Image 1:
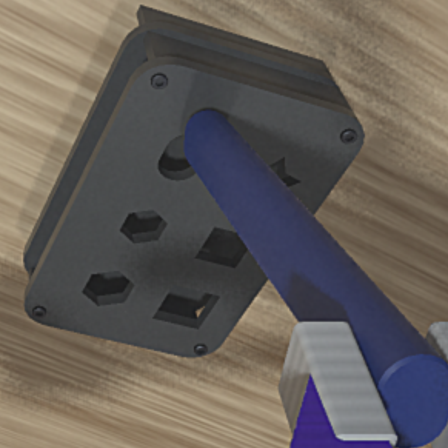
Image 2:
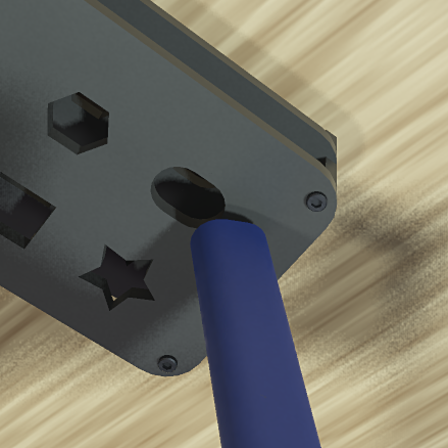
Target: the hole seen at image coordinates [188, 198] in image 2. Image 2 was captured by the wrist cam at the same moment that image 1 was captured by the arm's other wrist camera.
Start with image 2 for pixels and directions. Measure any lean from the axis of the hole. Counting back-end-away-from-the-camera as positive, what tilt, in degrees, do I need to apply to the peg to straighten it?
-5 degrees
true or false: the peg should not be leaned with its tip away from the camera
false
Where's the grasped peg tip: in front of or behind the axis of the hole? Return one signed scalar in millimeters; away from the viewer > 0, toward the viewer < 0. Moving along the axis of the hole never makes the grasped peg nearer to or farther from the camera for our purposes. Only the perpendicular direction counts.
4
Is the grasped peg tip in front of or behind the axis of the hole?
behind
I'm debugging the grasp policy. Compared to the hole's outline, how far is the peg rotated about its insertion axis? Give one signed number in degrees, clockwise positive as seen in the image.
-19°
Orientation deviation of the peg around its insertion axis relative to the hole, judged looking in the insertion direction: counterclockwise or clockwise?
counterclockwise
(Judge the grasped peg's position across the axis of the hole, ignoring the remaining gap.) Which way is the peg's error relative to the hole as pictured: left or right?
Right
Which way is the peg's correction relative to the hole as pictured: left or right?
Left
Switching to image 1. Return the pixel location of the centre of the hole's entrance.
(183, 157)
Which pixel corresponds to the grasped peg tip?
(205, 138)
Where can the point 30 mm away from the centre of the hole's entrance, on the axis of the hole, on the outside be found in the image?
(206, 243)
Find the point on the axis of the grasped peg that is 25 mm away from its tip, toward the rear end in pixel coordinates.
(239, 182)
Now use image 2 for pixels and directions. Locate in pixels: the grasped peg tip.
(228, 240)
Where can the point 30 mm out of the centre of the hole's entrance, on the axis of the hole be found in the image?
(160, 286)
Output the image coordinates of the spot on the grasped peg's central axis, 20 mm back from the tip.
(243, 314)
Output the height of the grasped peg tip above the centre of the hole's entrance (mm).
5 mm
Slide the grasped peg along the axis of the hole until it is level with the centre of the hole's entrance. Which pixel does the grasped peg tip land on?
(230, 228)
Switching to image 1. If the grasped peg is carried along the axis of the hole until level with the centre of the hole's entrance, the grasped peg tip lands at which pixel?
(201, 126)
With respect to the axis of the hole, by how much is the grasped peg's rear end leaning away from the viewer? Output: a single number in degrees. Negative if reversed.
-14
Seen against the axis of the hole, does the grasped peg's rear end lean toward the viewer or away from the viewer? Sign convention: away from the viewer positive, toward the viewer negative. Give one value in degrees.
-14
